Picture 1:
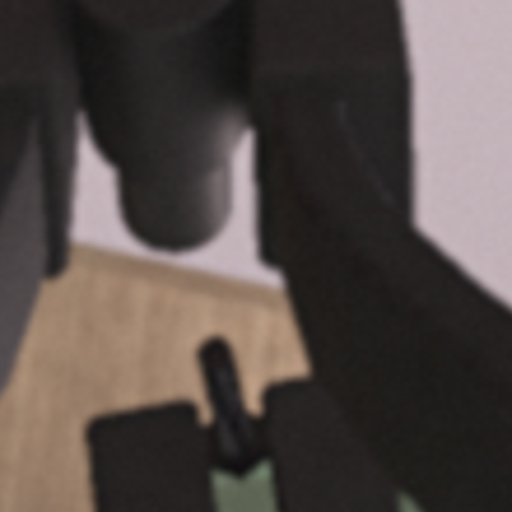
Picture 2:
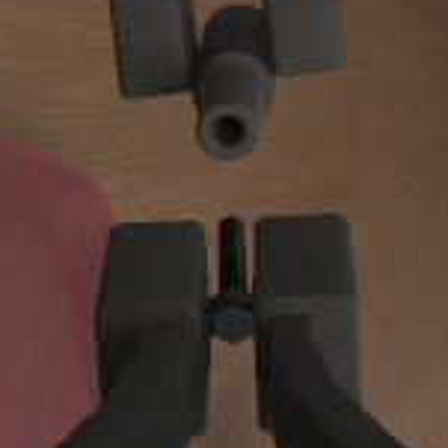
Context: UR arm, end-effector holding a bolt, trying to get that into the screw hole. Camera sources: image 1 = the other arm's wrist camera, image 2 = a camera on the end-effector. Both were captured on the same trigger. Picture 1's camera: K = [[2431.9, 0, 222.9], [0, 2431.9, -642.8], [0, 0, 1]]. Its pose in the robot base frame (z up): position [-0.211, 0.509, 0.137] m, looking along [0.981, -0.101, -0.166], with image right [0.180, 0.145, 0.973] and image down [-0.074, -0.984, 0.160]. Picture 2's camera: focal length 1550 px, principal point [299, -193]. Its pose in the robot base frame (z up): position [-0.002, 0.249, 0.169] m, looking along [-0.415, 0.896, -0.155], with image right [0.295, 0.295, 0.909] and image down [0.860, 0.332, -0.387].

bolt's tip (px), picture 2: [231, 226]
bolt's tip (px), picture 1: [214, 353]
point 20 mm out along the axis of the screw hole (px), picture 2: [216, 212]
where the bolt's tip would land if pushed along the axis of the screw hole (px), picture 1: [203, 197]
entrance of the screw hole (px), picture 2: [227, 132]
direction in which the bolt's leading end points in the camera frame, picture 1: [-0.10, -0.71, -0.69]
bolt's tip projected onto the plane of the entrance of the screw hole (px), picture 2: [242, 132]
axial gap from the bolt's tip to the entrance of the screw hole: 23.2 mm
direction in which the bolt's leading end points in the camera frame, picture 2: [-0.05, -0.27, 0.96]
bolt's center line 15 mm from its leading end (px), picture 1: [233, 433]
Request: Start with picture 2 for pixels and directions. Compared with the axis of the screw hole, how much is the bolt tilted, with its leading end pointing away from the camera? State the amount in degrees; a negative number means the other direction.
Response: -0.8
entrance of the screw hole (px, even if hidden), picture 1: [175, 202]
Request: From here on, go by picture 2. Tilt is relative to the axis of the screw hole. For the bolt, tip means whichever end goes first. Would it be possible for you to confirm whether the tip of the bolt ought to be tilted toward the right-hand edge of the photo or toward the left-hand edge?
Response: It ought to be tilted toward the right-hand edge.
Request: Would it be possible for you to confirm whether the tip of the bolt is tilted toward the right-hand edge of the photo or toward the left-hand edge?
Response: It is tilted toward the left-hand edge.
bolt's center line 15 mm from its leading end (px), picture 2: [233, 305]
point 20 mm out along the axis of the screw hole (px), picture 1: [188, 338]
